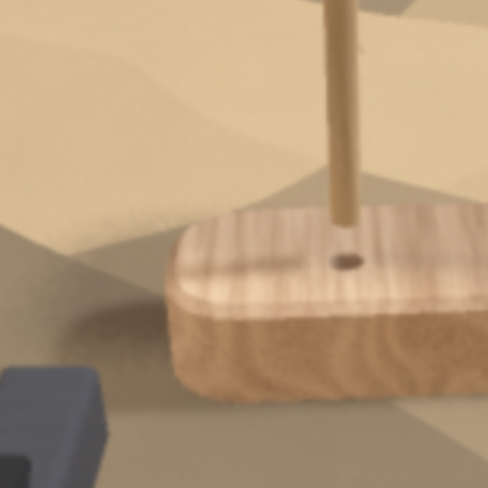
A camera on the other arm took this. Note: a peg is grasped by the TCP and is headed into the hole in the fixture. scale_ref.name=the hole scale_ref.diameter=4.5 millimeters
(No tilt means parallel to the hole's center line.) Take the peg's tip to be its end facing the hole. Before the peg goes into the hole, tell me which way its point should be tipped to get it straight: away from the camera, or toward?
Toward
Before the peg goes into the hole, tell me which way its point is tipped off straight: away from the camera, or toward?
Away
